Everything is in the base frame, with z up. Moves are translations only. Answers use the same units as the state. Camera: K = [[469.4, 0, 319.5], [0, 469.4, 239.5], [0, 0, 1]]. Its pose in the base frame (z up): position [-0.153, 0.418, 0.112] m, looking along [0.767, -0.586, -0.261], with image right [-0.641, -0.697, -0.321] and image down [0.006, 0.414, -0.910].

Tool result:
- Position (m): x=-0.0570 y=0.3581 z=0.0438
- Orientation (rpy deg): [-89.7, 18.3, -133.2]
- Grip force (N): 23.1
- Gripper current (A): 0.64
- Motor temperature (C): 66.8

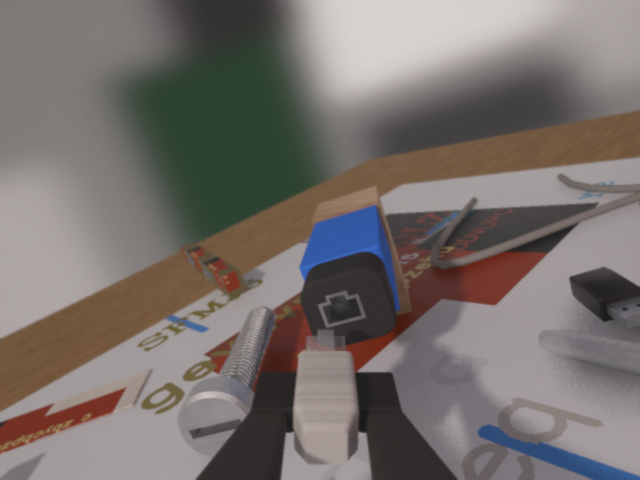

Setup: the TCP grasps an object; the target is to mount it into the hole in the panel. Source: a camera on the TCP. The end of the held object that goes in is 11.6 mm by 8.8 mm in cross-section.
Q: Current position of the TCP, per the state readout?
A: x=-0.0570 y=0.3581 z=0.0438

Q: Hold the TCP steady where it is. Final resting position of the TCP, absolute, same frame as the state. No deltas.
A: x=-0.0570 y=0.3581 z=0.0438

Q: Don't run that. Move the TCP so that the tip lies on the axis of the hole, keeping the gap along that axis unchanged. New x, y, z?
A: x=-0.0610 y=0.3545 z=0.0464
